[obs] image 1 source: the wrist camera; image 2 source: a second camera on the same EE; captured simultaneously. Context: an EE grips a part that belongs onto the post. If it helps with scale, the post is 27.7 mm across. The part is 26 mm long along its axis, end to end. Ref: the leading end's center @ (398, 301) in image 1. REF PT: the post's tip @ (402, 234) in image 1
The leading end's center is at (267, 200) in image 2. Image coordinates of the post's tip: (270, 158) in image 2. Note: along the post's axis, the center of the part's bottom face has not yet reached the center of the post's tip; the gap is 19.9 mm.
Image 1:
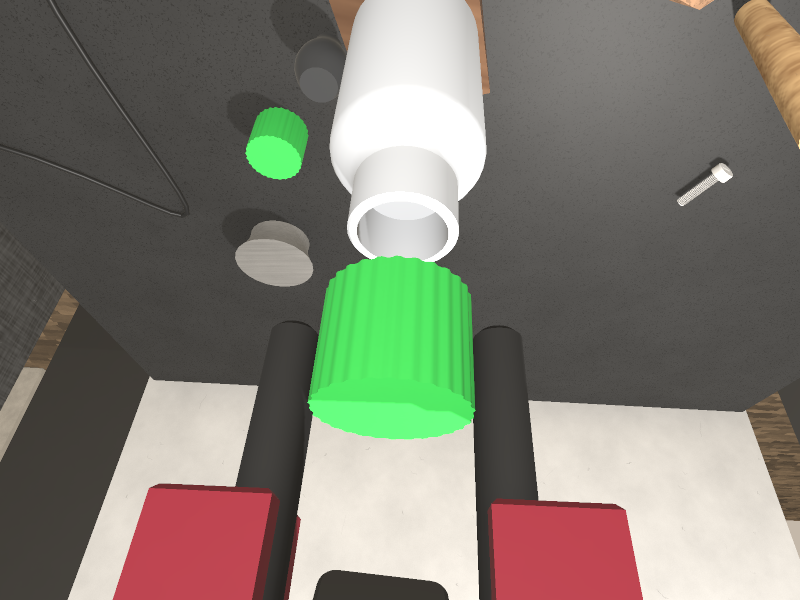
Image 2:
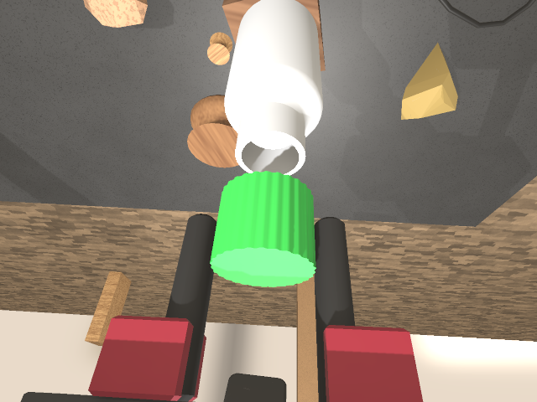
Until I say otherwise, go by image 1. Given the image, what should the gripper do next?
It's lined up and straight, so push it straight on.
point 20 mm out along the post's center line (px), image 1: (398, 302)
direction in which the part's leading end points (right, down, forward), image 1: [0.05, -0.83, 0.56]
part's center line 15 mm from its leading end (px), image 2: (264, 237)
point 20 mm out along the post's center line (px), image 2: (267, 200)
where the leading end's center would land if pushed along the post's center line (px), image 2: (270, 158)
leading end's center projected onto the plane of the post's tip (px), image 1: (402, 234)
